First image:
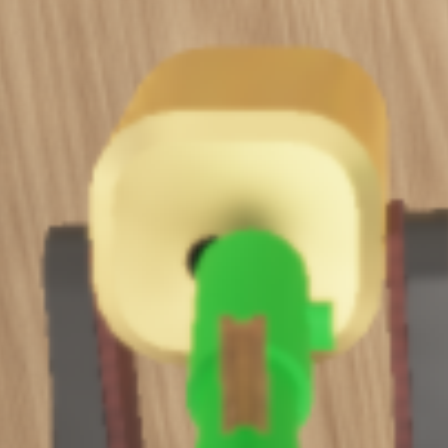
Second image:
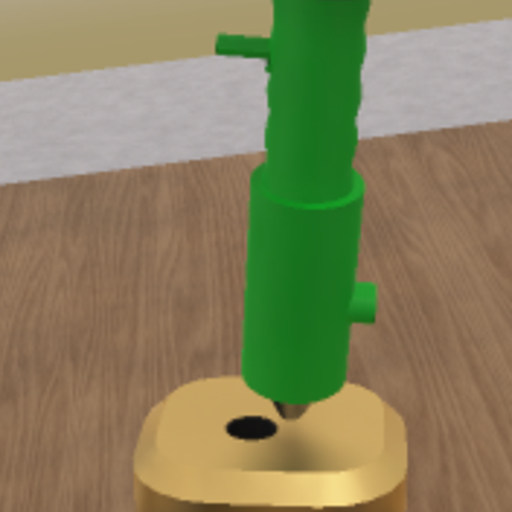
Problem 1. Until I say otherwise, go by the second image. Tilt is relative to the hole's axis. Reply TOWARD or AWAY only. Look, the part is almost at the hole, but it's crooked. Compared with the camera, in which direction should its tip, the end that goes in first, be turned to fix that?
TOWARD

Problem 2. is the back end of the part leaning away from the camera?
no

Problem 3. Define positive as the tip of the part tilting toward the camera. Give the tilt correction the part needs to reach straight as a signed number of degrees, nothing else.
9.4

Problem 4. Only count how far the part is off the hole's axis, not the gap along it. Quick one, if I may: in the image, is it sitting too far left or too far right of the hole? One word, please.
right

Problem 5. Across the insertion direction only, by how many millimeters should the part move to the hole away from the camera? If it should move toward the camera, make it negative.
-0.7 mm

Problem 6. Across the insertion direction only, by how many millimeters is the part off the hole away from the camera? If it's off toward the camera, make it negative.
+0.7 mm

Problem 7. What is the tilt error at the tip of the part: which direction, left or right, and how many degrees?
Left, 2.8°

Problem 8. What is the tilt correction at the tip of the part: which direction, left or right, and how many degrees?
Right, 2.8°
